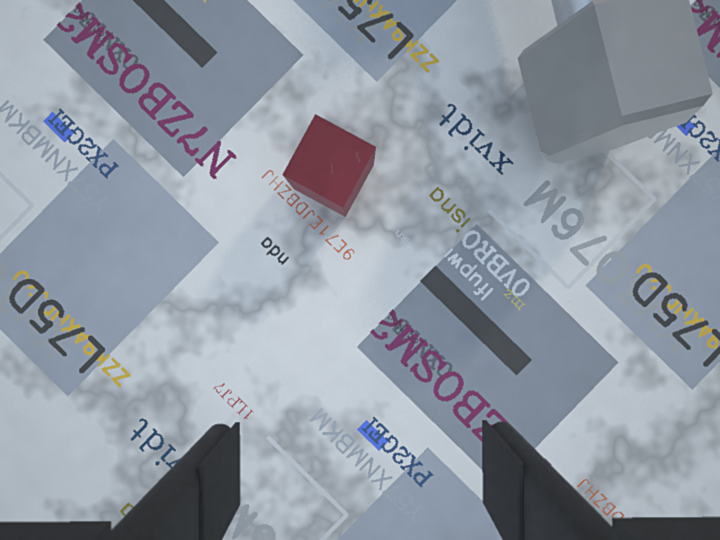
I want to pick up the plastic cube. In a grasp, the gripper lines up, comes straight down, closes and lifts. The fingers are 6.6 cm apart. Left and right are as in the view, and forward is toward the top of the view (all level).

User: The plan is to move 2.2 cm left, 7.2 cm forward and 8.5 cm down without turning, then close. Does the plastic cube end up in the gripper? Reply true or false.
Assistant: false
